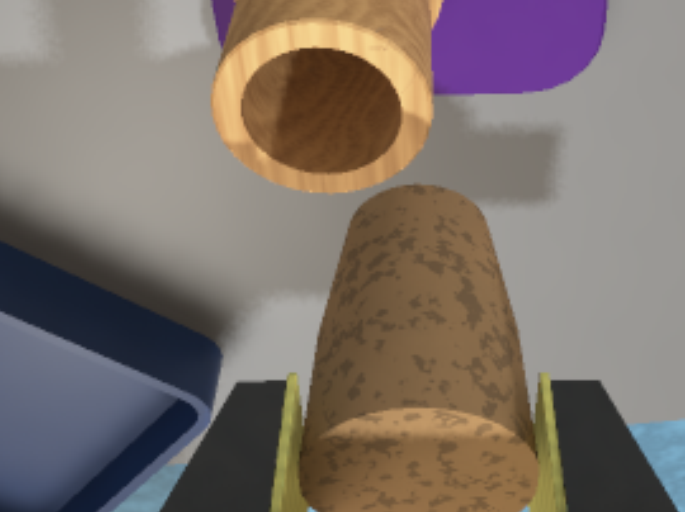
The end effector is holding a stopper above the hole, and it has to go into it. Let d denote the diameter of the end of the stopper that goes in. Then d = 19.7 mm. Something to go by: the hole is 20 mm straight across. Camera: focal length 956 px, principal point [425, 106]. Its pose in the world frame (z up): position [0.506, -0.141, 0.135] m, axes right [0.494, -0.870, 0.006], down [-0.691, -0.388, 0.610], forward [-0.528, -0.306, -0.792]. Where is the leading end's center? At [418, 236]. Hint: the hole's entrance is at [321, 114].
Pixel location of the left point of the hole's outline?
[241, 109]
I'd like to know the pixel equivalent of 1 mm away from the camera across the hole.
6.3
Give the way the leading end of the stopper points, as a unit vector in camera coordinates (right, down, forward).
[-0.01, -0.61, 0.79]
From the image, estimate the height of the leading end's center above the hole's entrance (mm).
18.8
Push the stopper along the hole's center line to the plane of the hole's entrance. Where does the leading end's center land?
[418, 129]
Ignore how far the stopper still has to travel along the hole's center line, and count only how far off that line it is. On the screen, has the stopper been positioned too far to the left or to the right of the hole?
It has been positioned too far to the right.
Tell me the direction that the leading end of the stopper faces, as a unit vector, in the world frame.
[0.00, 0.00, -1.00]
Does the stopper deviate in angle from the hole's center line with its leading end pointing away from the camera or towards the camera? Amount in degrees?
0 degrees
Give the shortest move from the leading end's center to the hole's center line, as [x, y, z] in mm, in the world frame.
[-3.7, 11.6, 0.0]
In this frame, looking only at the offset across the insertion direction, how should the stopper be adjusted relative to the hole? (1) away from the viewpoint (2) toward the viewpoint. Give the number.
2
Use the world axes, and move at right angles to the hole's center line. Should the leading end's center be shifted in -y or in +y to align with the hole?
+y
